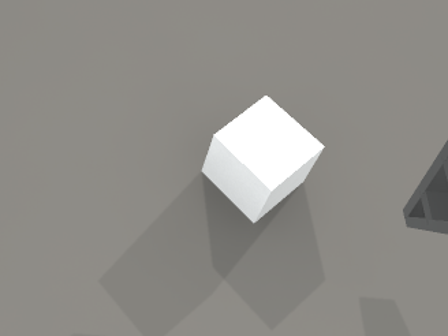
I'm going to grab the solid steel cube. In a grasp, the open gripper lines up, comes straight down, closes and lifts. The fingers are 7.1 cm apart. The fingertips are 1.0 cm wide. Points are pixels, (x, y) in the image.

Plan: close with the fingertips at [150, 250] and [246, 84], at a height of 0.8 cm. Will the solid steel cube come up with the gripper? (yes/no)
no
